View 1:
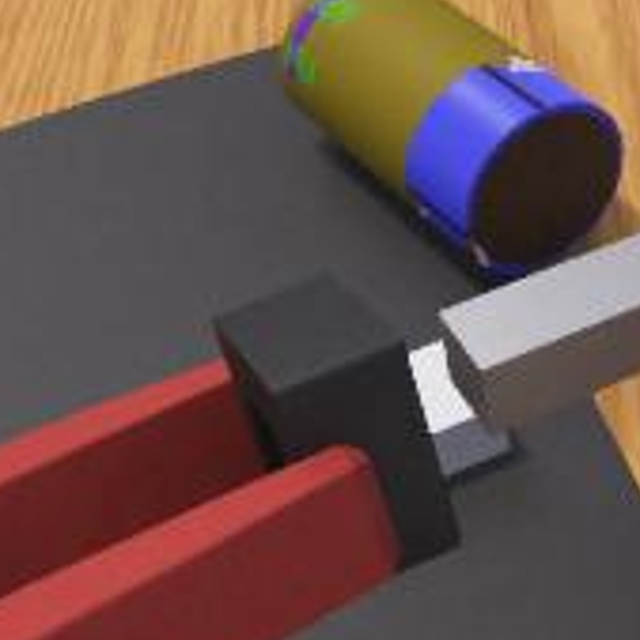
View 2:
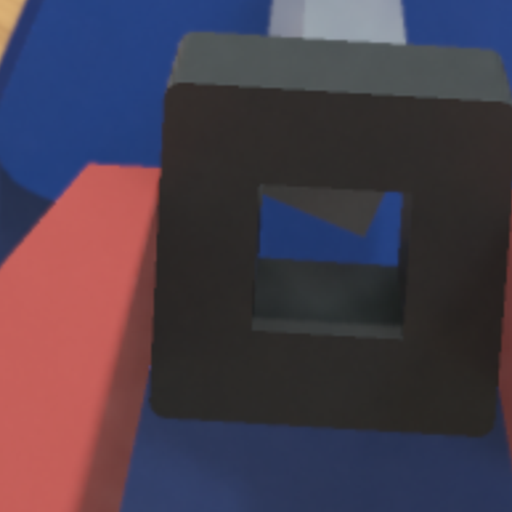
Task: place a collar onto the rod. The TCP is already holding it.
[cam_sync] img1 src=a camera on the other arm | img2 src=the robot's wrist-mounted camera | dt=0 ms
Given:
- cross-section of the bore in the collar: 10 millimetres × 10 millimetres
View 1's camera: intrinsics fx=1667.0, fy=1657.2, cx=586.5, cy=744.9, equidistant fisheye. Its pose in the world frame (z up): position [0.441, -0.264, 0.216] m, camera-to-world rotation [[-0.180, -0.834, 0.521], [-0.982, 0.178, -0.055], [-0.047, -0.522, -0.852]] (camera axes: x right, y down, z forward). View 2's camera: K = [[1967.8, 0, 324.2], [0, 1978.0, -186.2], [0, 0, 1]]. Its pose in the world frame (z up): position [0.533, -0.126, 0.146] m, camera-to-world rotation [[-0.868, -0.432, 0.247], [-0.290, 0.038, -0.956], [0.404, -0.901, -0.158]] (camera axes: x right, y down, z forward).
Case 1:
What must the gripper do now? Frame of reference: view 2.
Roll the collar 20.4° clockwise, as seen from its tail end. Then guide it straight on.
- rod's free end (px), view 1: [464, 374]
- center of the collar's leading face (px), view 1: [393, 404]
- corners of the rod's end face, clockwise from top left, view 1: [438, 312], [481, 370], [490, 437], [449, 379]
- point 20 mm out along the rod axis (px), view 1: [278, 454]
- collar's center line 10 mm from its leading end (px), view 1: [300, 443]
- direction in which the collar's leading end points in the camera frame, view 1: [0.88, -0.42, 0.22]
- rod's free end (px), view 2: [332, 158]
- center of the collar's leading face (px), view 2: [332, 194]
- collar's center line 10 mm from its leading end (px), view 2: [331, 246]
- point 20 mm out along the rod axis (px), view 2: [331, 262]
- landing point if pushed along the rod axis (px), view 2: [332, 158]
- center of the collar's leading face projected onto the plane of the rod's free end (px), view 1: [464, 374]

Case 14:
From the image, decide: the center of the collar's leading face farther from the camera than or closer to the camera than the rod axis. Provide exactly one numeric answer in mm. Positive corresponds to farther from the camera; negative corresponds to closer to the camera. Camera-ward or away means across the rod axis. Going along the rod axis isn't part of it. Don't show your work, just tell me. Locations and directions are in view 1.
0.0

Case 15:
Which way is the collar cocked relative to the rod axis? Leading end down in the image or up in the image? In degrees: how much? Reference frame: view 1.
down, 0.8°
